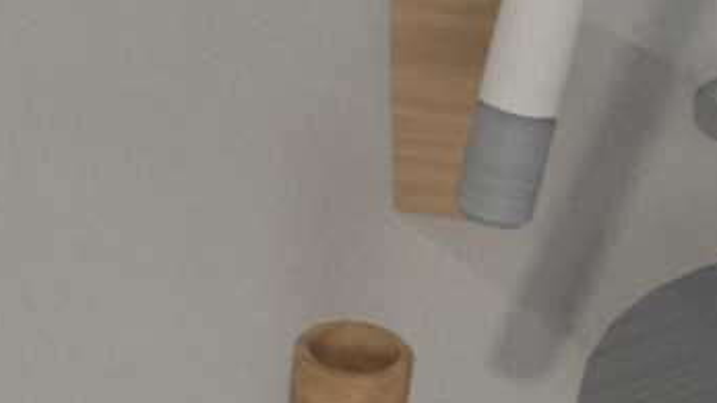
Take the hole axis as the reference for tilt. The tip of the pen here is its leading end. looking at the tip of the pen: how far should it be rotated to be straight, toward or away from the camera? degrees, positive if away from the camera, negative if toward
+10°

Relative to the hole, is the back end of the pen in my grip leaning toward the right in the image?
Yes

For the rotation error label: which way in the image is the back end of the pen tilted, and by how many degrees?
Right, 6°

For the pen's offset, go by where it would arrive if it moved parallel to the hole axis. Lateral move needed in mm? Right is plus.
-13 mm

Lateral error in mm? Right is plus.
13 mm

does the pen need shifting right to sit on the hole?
no

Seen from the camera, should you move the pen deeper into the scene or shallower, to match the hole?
Shallower

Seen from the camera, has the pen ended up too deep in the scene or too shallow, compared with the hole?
Too deep

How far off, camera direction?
18 mm too far from the camera.
